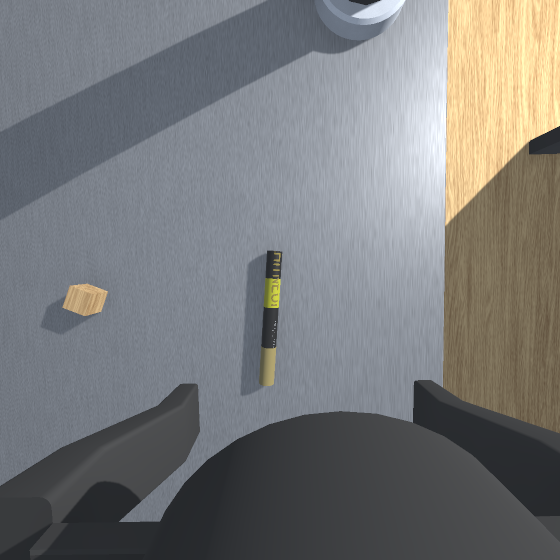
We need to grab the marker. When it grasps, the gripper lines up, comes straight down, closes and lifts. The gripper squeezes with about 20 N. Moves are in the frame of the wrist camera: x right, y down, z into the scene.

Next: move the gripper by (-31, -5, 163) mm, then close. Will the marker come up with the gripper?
Yes

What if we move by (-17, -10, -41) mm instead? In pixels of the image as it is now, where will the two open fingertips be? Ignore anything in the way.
(86, 446) and (426, 441)

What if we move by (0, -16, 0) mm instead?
(199, 371) and (413, 368)

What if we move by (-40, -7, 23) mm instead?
(136, 372) and (313, 369)

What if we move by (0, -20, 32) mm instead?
(217, 342) and (383, 339)

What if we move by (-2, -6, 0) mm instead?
(194, 393) and (408, 390)

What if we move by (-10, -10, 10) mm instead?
(185, 376) and (381, 373)

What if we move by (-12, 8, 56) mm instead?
(207, 378) and (350, 376)
